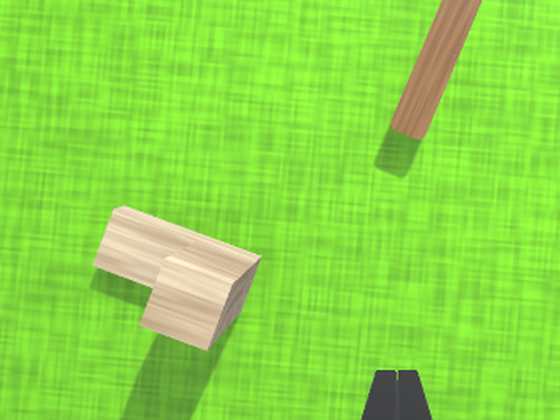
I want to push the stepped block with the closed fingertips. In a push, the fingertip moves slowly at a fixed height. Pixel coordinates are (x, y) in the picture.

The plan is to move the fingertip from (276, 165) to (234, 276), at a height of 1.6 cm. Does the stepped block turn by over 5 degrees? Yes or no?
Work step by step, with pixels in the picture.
In the picture, it goes mostly down.
The center of mass is at (192, 278).
The push's line passes right of the center of mass.
Pushing down, right of the center of mass, turns it clockwise.
Answer: Yes
